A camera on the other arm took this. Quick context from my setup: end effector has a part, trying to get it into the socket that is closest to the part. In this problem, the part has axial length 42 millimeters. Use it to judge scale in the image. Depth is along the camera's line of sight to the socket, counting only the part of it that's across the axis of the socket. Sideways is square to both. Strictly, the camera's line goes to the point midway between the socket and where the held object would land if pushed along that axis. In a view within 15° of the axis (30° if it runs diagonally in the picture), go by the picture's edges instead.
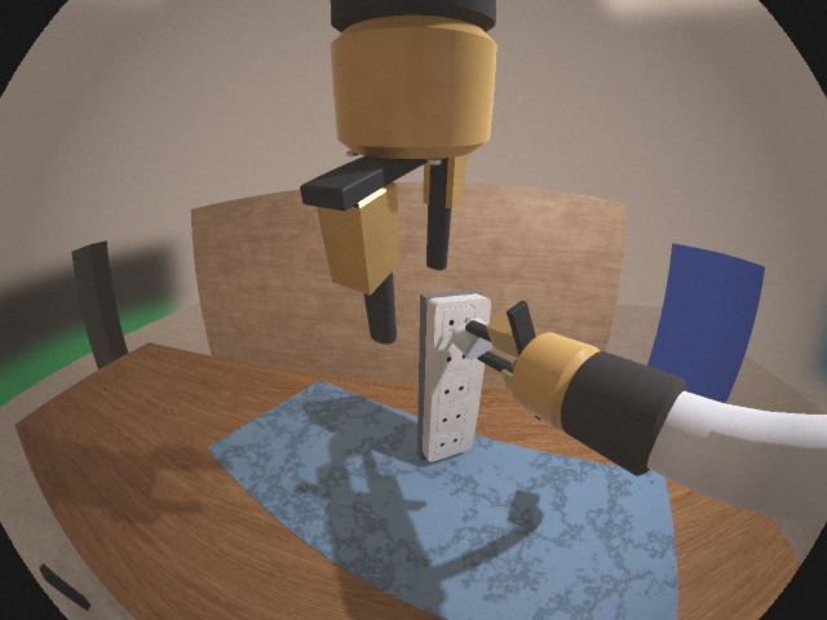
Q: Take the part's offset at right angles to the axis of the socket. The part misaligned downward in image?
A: Yes
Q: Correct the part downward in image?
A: No
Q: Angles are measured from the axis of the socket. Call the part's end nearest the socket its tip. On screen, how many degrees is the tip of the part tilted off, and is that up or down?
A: 6.6°, up
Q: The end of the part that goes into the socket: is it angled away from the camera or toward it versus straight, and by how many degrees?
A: Toward the camera, 4.2°
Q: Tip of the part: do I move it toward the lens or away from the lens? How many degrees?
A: Away from the lens, 4.2°
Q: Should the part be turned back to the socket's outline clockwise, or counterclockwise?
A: clockwise
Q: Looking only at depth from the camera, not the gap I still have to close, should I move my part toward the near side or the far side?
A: Toward the far side.
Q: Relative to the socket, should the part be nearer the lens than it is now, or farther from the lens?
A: Farther
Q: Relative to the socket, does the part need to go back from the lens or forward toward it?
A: Back from the lens, 4.0 mm.
